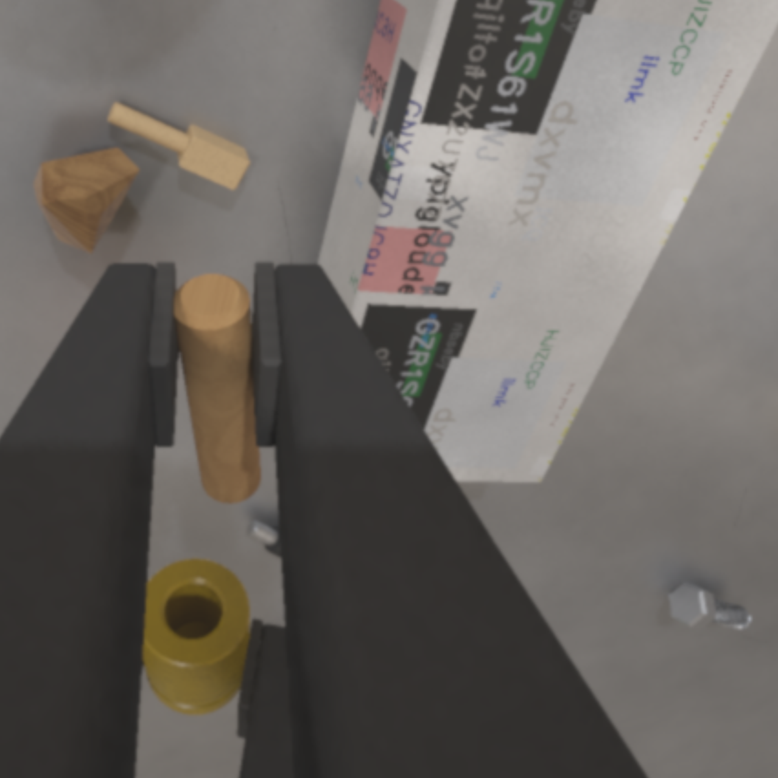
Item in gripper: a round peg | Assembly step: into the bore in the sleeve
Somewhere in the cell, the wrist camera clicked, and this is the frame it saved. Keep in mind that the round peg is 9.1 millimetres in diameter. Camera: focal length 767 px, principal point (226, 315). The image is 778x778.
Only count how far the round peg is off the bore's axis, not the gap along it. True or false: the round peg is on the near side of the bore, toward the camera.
False

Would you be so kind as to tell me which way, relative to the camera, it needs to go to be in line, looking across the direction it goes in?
Toward the camera

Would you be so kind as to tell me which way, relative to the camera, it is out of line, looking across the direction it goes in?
Away from the camera

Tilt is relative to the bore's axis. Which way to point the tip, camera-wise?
Toward the camera.

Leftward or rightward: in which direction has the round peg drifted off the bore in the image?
Rightward

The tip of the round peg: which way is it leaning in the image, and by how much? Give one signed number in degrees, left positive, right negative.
-3.9°

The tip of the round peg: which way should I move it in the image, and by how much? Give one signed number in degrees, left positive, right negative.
3.9°

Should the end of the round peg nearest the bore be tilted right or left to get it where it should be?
left
